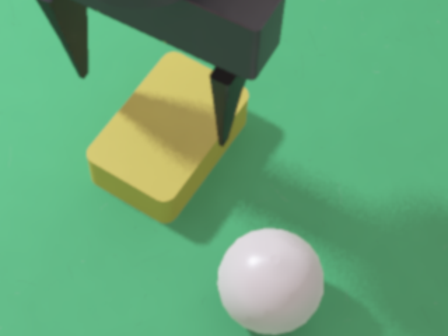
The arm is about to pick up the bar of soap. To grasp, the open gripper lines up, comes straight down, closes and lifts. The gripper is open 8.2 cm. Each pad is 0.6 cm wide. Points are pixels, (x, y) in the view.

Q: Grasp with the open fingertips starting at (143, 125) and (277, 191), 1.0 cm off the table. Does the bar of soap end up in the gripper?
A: No.
